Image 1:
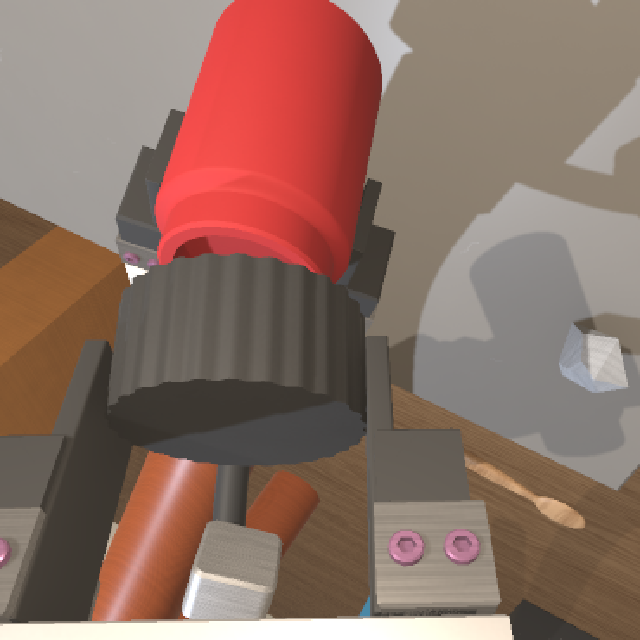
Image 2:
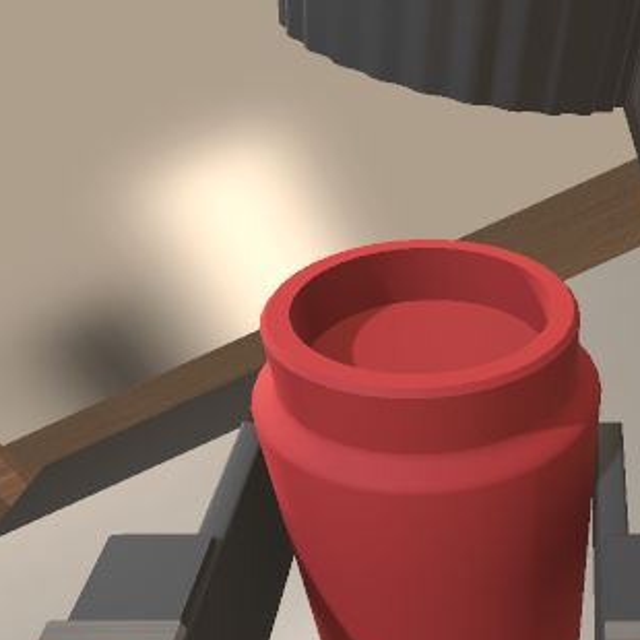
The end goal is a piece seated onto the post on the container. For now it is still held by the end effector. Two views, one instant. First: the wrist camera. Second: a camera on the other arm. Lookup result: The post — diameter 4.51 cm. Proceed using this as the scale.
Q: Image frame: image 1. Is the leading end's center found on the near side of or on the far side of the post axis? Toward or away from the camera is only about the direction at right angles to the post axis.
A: near side
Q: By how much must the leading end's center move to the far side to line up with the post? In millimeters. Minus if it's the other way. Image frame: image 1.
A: 26.4
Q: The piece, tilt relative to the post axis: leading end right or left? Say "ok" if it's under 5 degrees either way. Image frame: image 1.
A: left
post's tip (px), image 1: (243, 281)
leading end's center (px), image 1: (246, 324)
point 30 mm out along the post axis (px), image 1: (216, 383)
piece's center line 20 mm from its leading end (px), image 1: (241, 412)
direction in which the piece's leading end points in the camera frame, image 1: [-0.02, -0.94, 0.34]
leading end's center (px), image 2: (464, 53)
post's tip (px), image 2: (423, 302)
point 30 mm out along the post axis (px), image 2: (400, 65)
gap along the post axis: 26.0 mm
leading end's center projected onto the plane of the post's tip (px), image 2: (472, 229)
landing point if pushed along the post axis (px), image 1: (271, 225)
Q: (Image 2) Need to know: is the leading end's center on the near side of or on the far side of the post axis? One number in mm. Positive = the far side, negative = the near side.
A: 25.3
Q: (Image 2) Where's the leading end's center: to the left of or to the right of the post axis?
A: right
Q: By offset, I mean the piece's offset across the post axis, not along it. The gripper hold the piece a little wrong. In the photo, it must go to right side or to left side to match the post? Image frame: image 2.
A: Left side
